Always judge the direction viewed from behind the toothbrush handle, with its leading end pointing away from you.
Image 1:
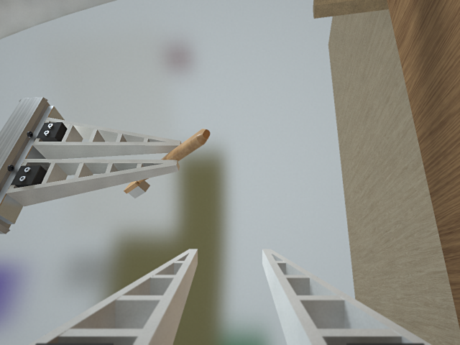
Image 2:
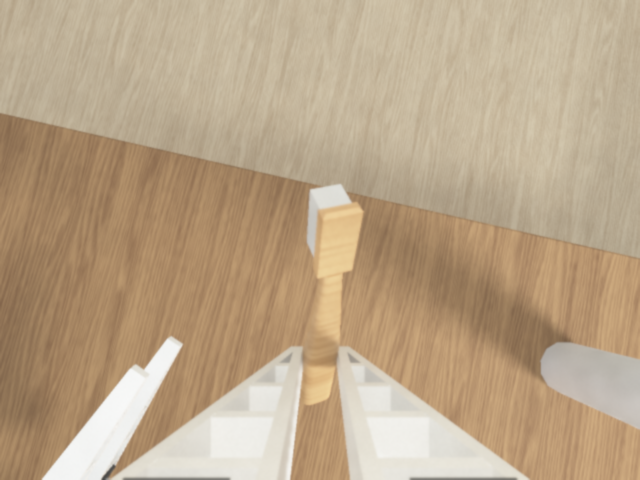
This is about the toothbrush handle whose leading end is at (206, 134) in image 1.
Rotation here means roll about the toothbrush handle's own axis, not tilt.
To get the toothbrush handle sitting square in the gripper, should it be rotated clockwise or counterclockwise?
Clockwise
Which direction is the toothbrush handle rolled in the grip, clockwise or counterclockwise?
Counterclockwise
